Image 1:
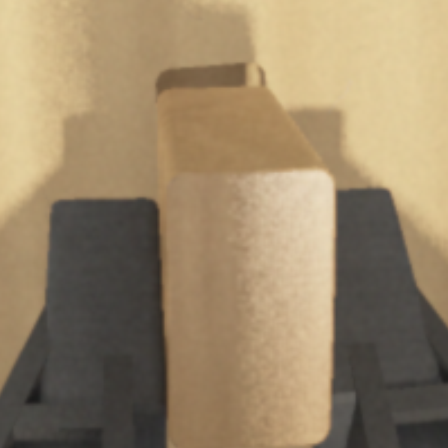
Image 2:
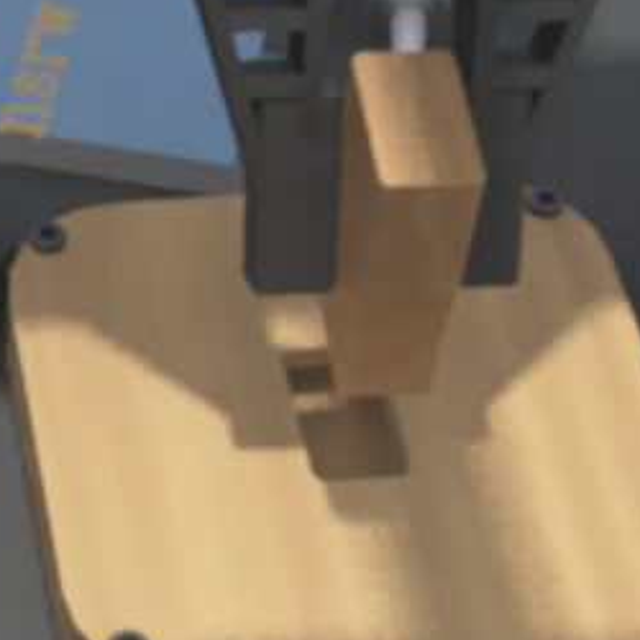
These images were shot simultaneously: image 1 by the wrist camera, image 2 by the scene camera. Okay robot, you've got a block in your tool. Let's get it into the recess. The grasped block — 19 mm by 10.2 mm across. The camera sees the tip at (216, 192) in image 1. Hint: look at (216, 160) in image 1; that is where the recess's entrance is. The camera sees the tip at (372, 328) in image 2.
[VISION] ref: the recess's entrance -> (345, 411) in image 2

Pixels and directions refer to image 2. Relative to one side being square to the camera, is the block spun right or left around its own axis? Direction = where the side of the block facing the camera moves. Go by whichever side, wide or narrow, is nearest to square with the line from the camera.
Right
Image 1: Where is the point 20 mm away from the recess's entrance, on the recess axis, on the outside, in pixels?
(233, 220)
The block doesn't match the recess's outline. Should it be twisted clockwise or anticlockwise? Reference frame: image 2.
anticlockwise
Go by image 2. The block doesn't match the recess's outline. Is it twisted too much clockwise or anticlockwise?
clockwise
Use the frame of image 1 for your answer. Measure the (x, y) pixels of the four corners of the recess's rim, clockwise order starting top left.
(154, 69), (265, 60), (274, 247), (167, 256)
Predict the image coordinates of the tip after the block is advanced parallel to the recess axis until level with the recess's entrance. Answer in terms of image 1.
(206, 154)
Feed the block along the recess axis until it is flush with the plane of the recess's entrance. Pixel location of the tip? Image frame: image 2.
(355, 416)
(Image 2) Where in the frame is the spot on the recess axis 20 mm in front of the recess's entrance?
(370, 283)
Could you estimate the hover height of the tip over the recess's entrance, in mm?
13.8
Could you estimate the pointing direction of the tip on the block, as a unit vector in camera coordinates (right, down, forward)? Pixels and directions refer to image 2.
[0.02, 0.62, 0.78]
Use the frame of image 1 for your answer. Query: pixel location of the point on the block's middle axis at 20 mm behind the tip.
(236, 263)
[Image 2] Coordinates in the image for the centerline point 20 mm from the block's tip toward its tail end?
(401, 194)
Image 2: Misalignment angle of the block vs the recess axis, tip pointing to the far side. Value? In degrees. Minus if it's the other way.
+1
